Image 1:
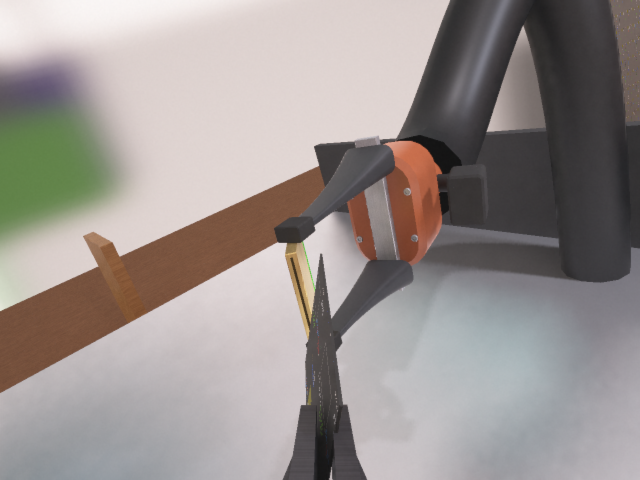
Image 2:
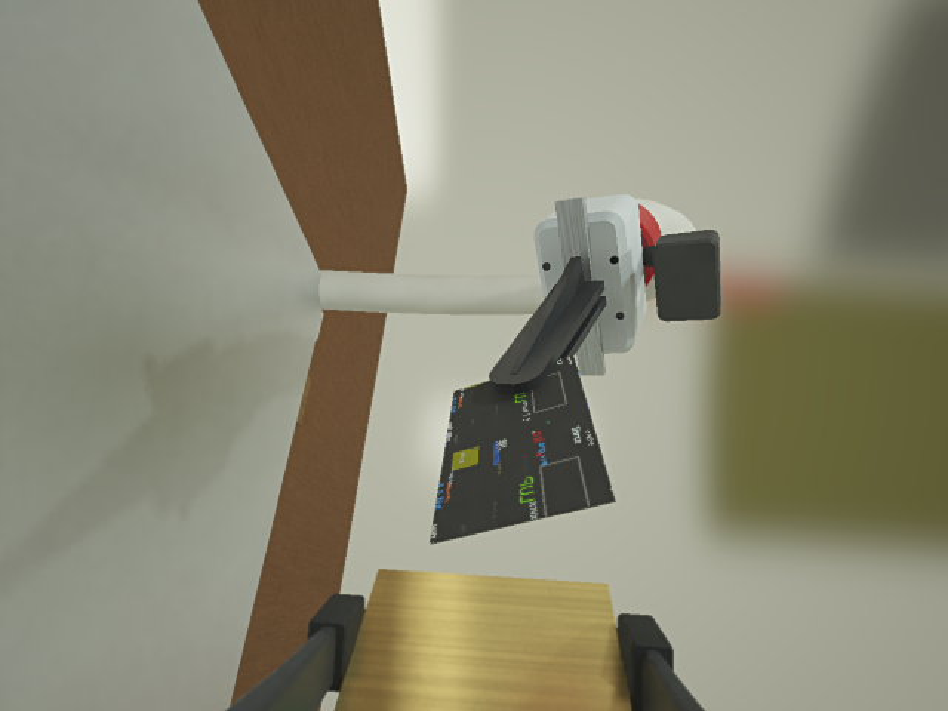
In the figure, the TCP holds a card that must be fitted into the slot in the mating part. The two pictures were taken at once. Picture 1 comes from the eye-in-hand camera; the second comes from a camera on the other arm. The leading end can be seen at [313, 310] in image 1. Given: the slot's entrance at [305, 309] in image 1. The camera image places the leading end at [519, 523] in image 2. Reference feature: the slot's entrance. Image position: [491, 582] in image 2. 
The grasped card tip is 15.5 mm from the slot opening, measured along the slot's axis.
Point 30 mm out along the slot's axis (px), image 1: [303, 346]
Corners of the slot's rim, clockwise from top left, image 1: [290, 260], [293, 259], [318, 355], [316, 355]
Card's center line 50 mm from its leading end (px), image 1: [318, 390]
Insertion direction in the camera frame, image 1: [-0.02, -0.34, 0.94]
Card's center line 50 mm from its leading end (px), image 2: [514, 421]
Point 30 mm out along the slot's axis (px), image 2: [495, 501]
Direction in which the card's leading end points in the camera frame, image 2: [-0.05, 0.45, -0.89]
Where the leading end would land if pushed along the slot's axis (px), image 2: [519, 568]
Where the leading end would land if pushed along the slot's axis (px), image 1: [313, 294]
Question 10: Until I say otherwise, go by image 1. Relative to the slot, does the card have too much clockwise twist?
Yes.
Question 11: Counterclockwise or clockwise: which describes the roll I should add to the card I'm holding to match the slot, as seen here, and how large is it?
Counterclockwise, 20°.
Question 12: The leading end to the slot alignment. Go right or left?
Left
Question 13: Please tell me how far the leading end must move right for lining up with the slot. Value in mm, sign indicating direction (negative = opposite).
-3.6
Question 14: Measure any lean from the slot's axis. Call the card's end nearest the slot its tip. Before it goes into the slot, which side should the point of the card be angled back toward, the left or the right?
It should be angled back toward the right.
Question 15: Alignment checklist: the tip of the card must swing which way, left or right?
right
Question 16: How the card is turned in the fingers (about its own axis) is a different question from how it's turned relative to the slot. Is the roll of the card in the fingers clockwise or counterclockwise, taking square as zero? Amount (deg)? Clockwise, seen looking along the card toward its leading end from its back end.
Clockwise, 8°
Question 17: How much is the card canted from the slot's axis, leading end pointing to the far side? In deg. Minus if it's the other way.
-1
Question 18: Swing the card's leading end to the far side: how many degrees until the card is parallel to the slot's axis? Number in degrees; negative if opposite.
1
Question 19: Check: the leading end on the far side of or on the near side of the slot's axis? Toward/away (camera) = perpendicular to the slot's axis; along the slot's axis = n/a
Near side
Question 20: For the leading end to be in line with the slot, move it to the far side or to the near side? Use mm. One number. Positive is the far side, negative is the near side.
8.2
